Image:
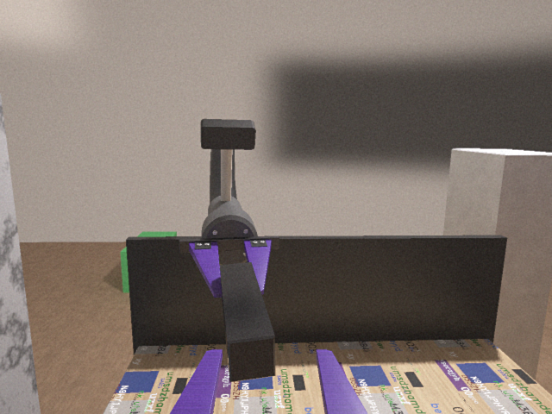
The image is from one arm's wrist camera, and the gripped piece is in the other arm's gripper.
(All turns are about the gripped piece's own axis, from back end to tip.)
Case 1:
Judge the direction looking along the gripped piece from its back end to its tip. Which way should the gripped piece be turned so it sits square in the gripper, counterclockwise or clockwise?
counterclockwise
